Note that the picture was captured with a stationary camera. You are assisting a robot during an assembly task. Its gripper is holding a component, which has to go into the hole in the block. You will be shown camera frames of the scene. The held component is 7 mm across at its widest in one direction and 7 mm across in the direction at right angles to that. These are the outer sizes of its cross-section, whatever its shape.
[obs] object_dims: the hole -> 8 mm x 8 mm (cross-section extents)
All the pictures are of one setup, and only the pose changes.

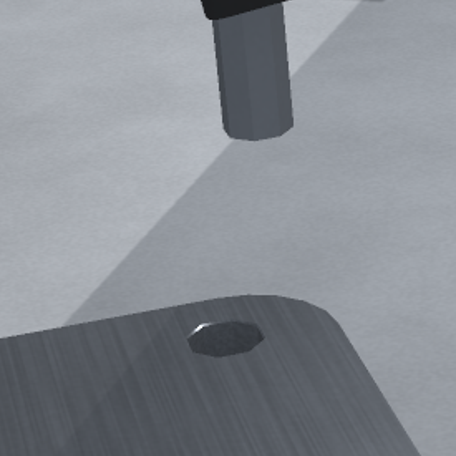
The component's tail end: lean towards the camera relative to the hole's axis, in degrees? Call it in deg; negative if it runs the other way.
0.0
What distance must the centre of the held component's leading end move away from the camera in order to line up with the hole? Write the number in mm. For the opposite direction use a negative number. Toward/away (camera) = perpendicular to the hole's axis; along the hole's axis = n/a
-0.8
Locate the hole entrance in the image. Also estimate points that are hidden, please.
(225, 337)
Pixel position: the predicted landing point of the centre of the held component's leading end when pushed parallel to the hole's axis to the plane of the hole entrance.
(277, 329)
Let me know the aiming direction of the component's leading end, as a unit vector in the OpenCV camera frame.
[0.10, 0.91, 0.39]

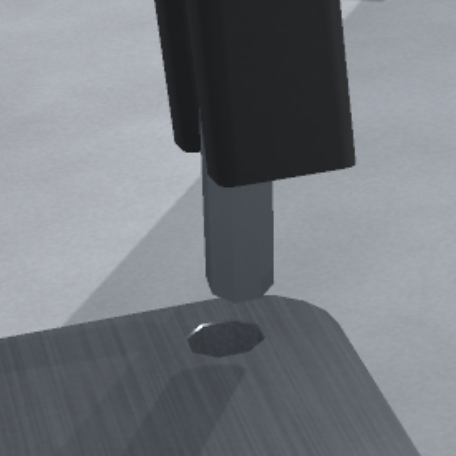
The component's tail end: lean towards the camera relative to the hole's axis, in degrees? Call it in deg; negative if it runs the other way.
16.7
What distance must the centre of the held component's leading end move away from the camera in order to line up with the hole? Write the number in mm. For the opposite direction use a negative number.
-1.9
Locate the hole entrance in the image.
(225, 337)
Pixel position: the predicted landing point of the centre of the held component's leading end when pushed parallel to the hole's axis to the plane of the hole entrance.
(244, 327)
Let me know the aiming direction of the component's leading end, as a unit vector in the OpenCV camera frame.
[0.04, 0.77, 0.64]

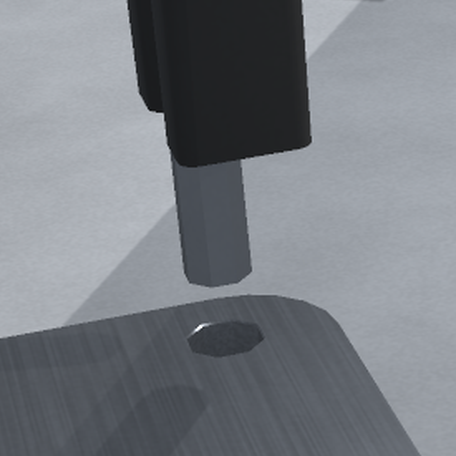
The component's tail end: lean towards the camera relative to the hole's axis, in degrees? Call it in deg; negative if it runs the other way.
0.0
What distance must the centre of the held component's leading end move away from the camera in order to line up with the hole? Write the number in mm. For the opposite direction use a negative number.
0.0
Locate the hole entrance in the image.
(225, 337)
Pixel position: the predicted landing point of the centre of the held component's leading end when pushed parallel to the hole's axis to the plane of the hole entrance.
(225, 337)
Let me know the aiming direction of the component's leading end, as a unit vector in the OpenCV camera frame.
[0.10, 0.91, 0.39]

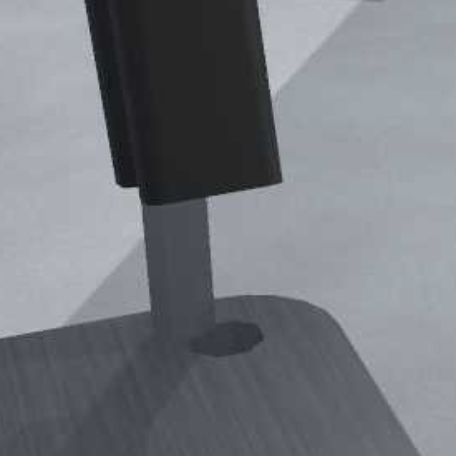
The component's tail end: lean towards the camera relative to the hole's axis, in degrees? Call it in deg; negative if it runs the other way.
10.0
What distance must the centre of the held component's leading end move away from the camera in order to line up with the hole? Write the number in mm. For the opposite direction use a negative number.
-3.1
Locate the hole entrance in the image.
(225, 337)
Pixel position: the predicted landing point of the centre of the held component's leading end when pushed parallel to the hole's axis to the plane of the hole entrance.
(184, 329)
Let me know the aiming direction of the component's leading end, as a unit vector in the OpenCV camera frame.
[0.06, 0.83, 0.55]

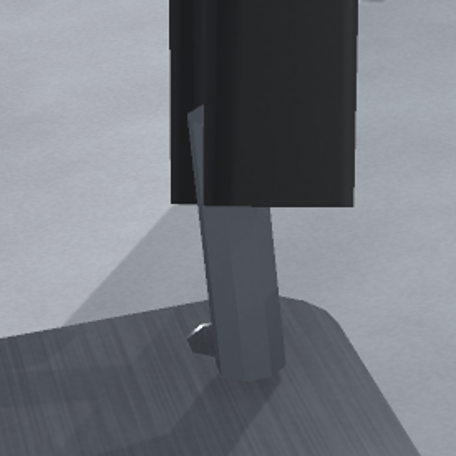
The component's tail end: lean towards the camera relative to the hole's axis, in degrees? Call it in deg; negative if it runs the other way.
-2.5
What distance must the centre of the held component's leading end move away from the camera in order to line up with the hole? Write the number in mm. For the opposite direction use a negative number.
8.6
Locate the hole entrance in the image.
(225, 337)
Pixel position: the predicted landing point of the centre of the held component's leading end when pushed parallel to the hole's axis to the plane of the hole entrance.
(251, 372)
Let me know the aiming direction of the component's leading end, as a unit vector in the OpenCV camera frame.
[0.11, 0.93, 0.35]

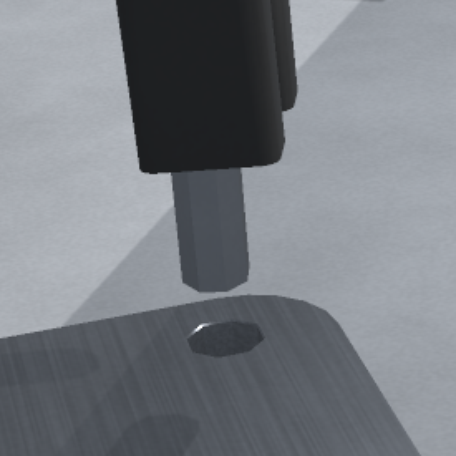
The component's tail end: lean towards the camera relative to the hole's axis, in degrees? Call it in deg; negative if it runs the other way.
6.2
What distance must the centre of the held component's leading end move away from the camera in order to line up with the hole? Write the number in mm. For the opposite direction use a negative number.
3.0
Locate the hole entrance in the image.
(225, 337)
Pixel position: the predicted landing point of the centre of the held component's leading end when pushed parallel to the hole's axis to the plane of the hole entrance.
(224, 350)
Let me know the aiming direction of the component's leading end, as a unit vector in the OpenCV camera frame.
[0.09, 0.87, 0.49]
